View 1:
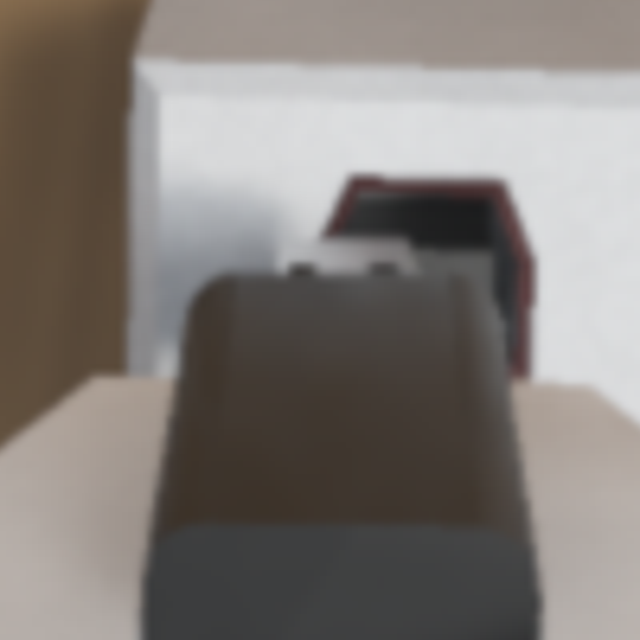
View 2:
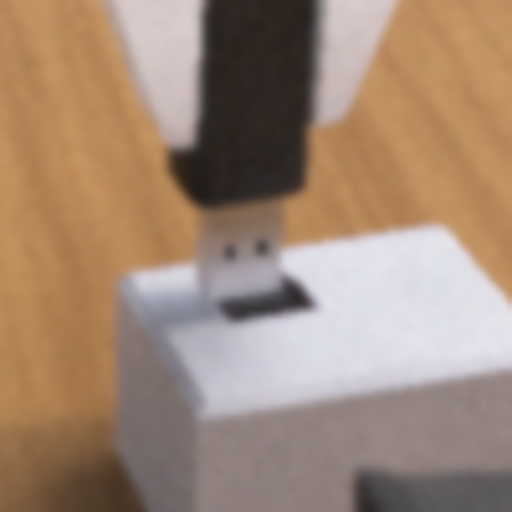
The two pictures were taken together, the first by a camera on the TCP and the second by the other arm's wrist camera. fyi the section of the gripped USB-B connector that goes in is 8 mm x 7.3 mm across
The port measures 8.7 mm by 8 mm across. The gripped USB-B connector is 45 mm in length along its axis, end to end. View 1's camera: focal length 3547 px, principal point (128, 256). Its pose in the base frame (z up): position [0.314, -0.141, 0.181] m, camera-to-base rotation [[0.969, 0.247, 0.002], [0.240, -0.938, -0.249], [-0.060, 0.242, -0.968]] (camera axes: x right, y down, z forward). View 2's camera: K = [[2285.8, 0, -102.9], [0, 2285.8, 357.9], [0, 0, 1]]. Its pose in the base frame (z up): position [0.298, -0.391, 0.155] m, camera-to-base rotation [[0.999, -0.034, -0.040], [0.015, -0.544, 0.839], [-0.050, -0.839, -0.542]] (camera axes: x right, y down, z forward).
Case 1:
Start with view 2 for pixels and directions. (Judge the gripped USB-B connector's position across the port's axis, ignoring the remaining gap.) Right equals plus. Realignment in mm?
3.0 mm
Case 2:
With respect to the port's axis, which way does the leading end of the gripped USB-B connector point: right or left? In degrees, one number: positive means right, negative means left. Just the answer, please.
0
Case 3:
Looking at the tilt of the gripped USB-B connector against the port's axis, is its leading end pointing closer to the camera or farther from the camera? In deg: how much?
0°
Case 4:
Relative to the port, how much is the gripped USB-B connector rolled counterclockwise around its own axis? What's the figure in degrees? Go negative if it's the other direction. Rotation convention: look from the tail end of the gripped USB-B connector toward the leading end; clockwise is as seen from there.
1
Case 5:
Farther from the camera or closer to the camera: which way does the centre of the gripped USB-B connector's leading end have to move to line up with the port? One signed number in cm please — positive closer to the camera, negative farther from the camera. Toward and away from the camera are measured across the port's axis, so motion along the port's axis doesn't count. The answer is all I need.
-0.23
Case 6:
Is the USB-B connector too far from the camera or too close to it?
Too close to the camera, by 2.3 mm.
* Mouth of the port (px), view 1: (423, 278)
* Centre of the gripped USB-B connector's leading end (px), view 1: (342, 316)
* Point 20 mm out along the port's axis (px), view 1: (433, 402)
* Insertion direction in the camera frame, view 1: [0.06, -0.24, 0.97]
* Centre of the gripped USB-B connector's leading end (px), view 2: (232, 280)
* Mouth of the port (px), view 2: (260, 294)
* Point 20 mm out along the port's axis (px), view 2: (267, 129)
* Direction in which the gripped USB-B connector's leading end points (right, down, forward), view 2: [0.05, 0.84, 0.54]
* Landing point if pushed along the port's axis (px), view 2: (231, 304)
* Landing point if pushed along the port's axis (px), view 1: (342, 299)
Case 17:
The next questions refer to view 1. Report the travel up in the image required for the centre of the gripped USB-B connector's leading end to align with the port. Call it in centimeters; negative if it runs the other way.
0.11
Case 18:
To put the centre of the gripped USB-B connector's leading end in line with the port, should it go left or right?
Right
